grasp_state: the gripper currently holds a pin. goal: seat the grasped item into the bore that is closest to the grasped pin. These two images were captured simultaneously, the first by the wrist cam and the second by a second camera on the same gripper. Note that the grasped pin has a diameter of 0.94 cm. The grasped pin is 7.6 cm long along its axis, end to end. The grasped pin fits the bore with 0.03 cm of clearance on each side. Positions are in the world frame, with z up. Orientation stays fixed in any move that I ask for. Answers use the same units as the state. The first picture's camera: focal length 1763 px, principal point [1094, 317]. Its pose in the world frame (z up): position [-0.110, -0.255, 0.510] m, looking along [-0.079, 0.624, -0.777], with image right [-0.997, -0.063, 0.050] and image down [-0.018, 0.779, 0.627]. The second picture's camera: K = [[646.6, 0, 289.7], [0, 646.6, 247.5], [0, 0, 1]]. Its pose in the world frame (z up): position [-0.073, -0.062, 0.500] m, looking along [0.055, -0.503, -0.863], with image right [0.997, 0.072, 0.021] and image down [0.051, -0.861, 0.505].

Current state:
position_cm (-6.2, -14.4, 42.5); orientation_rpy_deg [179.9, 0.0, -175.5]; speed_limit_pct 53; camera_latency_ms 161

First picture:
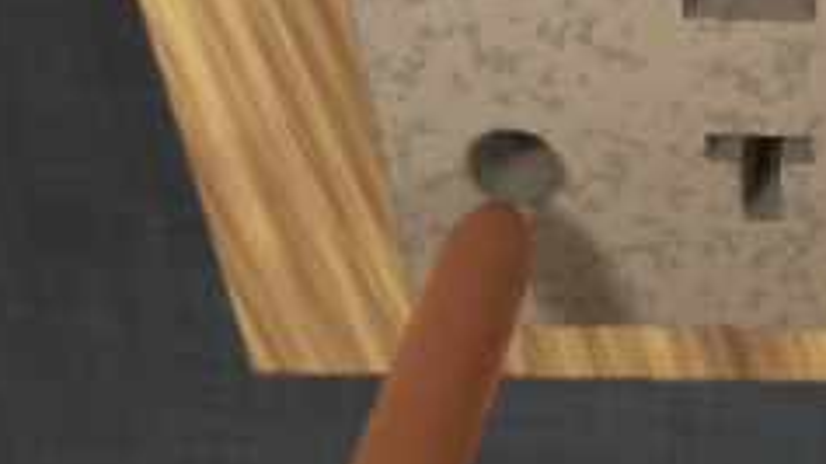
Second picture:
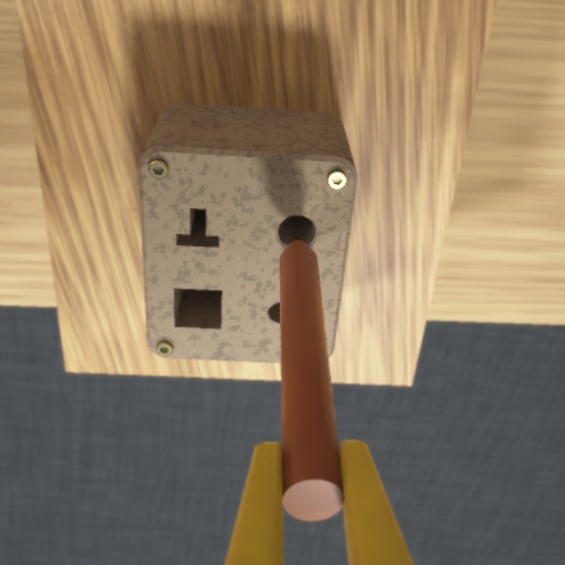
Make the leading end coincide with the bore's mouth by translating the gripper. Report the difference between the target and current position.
(0.0, 0.0, -0.9)
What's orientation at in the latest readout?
[179.9, 0.0, -175.5]
